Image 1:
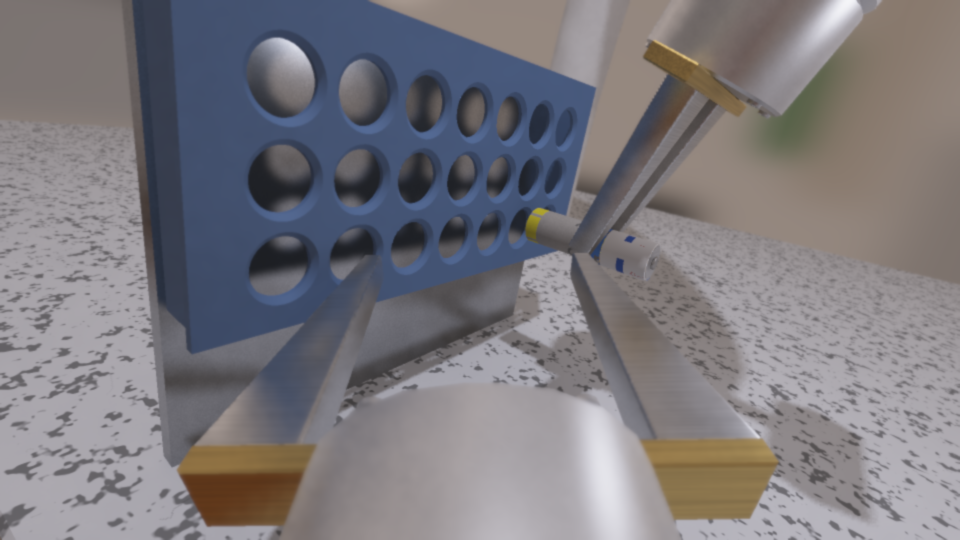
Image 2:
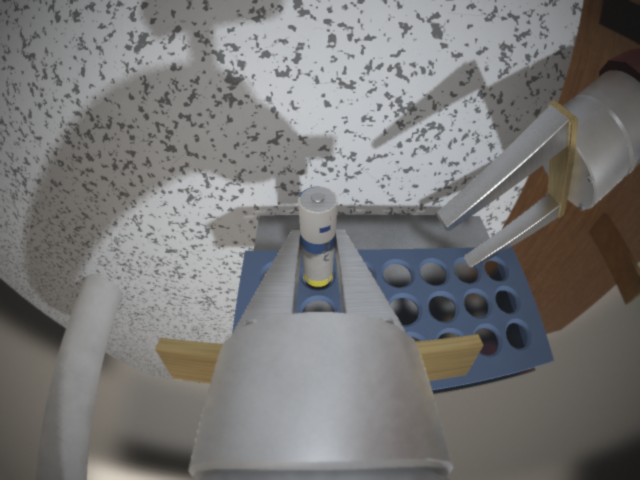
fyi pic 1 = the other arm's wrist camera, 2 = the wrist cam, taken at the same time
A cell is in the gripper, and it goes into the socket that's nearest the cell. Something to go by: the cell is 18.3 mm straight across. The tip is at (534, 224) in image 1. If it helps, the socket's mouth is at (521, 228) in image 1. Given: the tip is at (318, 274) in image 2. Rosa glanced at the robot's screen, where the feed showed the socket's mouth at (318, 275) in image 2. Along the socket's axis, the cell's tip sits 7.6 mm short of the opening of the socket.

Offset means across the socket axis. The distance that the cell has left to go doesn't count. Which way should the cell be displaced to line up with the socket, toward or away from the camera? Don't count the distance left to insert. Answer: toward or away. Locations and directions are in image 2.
away

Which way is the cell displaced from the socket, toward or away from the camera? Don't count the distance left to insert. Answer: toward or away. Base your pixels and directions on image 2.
toward
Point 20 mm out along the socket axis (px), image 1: (552, 238)
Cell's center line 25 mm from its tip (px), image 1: (575, 237)
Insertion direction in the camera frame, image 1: [-0.78, -0.33, 0.54]
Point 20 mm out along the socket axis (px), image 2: (317, 257)
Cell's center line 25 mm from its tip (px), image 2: (318, 250)
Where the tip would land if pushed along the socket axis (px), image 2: (318, 280)
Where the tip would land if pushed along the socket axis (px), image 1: (522, 220)

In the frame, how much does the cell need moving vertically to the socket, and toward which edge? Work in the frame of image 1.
4.3 mm, toward the bottom edge
